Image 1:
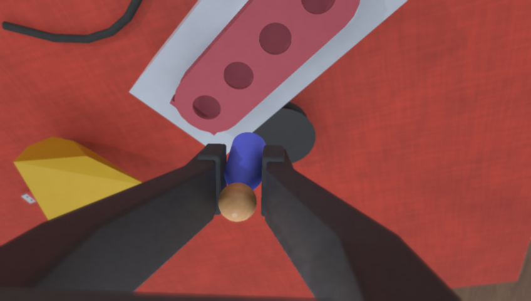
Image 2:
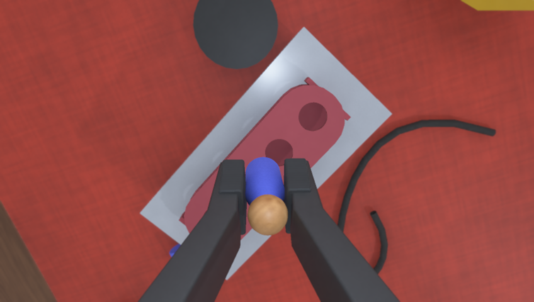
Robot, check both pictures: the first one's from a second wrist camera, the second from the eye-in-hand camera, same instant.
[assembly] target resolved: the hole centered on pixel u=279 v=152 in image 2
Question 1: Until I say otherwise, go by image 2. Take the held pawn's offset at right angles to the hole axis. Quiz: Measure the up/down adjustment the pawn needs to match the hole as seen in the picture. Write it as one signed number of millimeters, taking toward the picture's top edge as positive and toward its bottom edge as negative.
-5.2 mm
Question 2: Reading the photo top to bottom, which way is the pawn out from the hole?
Toward the top
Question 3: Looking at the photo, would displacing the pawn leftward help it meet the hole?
No
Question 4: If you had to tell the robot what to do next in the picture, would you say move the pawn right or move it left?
I'd say move it right.
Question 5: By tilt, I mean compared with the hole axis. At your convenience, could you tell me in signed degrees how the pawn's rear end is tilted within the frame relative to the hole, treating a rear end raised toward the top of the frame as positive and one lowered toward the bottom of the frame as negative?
-5°
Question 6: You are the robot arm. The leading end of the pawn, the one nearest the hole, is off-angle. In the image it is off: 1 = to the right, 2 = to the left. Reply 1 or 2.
2
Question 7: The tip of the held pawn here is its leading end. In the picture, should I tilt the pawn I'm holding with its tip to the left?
No
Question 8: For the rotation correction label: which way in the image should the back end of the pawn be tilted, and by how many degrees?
Left, 3°
